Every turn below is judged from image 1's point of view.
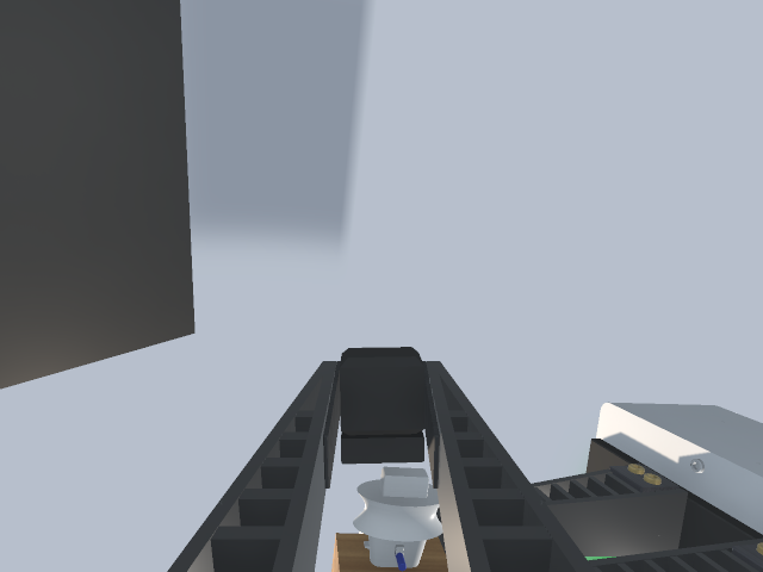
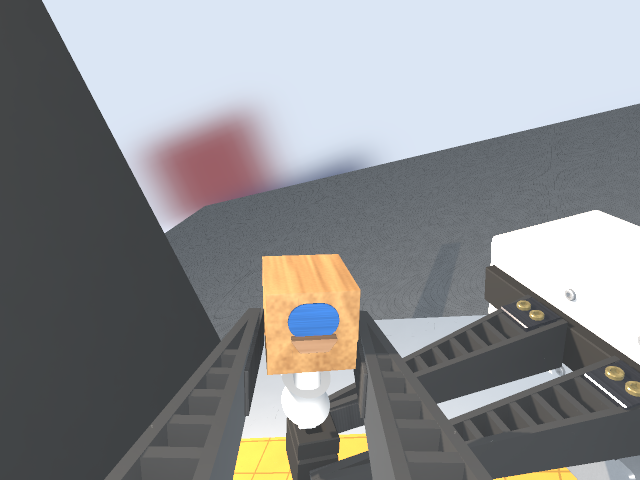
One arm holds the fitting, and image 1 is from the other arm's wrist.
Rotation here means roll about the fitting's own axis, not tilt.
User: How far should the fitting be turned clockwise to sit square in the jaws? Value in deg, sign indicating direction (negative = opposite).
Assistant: -8

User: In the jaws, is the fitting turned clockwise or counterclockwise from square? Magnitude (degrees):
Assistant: Clockwise, 8 degrees
